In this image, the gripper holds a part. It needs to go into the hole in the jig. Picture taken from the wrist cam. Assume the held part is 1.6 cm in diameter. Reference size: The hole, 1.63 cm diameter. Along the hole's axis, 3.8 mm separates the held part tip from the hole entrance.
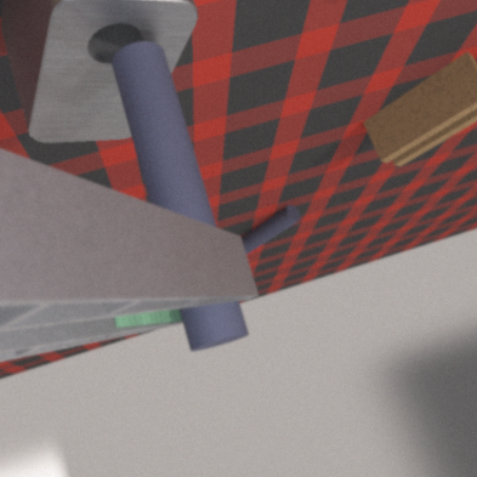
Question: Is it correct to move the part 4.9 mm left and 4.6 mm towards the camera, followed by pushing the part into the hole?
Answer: Not yet. Tilt the part's rear end 2° right and 3° towards the camera, pivoting on its tip. Then make that move, and slide it straight in.

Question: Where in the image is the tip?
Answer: (138, 59)

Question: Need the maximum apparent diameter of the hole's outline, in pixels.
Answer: 56 px

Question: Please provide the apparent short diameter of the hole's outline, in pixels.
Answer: 38 px

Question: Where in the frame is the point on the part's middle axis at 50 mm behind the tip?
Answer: (183, 214)

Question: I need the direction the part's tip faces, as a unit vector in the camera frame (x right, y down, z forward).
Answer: [-0.27, -0.94, 0.21]

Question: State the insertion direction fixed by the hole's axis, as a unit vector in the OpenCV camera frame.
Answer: [-0.31, -0.92, 0.26]
